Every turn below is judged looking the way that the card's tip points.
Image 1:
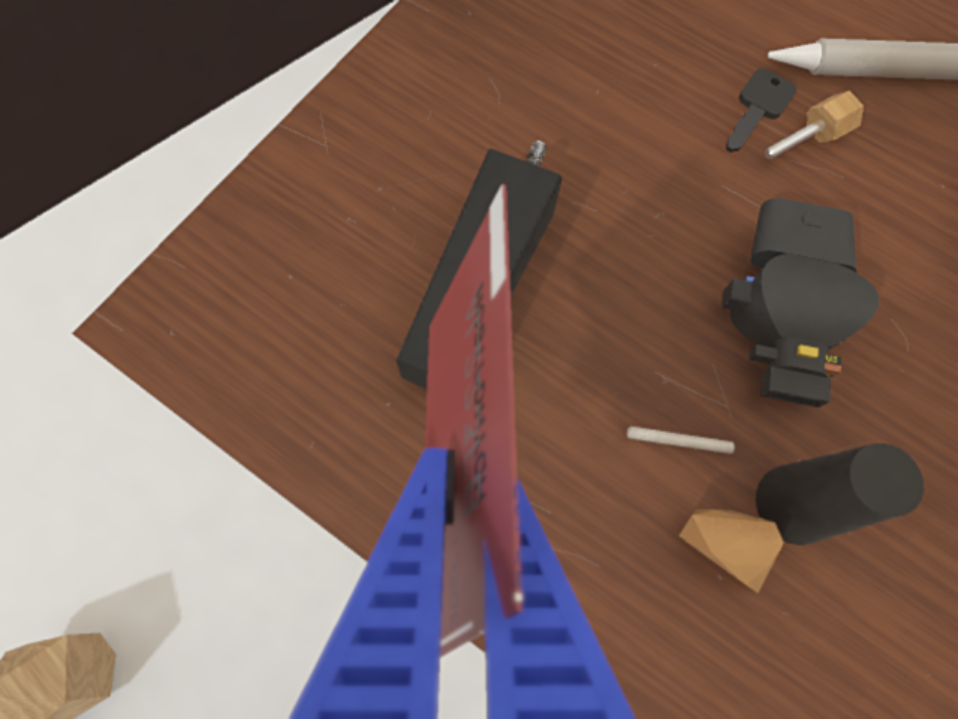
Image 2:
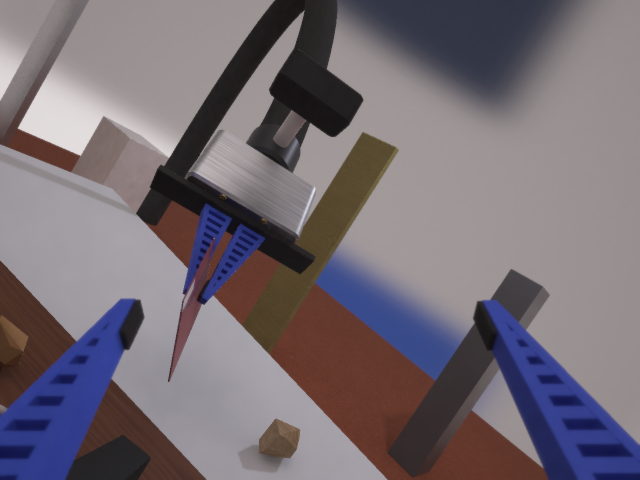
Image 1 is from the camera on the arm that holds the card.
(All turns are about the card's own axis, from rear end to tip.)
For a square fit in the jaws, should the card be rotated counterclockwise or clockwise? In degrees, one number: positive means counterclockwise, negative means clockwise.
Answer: 18.5

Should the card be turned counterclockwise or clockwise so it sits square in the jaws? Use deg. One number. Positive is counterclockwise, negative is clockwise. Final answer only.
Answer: 18.5
